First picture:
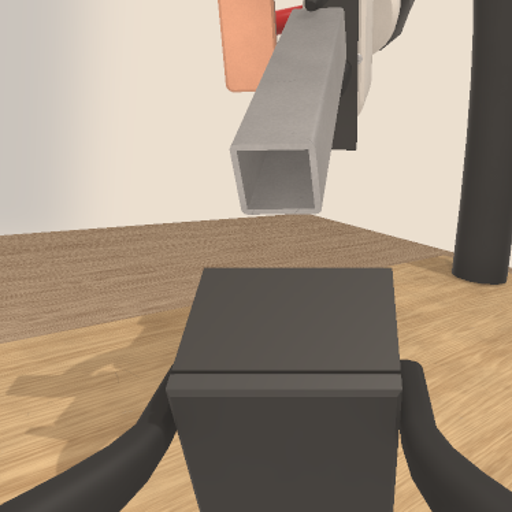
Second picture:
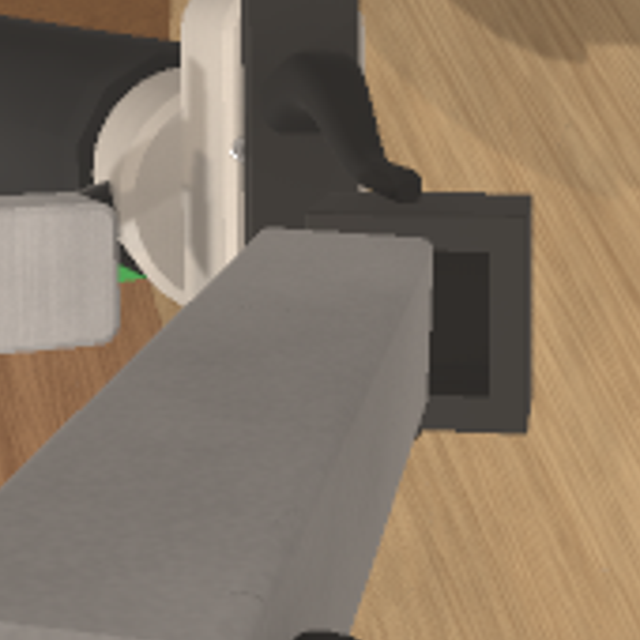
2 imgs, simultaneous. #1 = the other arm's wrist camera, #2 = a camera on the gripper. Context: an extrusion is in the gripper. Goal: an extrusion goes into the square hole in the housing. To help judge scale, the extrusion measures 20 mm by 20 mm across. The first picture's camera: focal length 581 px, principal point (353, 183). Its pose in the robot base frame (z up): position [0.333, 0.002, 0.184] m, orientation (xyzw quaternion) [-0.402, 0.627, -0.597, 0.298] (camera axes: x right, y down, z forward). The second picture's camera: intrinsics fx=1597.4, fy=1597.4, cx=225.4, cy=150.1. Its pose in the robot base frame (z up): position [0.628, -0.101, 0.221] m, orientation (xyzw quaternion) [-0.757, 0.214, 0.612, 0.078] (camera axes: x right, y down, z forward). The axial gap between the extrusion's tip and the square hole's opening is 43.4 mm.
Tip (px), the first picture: (276, 180)
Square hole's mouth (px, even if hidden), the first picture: (302, 330)
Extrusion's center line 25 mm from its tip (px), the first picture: (291, 130)
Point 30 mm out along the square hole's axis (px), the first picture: (312, 227)
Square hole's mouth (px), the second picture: (415, 322)
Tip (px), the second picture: (341, 319)
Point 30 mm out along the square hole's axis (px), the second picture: (389, 372)
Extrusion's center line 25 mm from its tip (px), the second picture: (303, 382)
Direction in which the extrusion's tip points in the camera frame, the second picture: [0.22, -0.15, 0.96]
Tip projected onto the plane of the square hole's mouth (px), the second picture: (387, 257)
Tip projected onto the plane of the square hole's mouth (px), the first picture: (249, 315)
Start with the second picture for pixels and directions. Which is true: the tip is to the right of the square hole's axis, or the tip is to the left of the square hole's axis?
Left
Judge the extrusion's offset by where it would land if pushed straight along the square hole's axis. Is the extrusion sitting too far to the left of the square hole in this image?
Yes
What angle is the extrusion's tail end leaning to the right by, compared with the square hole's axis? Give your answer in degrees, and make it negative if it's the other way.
0
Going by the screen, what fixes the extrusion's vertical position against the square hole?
Bring it lower
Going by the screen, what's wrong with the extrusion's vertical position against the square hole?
It's high
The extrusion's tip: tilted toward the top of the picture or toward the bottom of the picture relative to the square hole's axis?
Up
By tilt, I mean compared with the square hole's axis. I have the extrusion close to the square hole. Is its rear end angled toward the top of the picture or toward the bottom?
Bottom
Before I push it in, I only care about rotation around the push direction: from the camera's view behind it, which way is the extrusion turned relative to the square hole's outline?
Clockwise
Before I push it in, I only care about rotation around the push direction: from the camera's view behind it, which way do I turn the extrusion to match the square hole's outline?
Counterclockwise
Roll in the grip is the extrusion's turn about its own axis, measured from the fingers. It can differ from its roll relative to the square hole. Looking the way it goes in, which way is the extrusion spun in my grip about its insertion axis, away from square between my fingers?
Clockwise
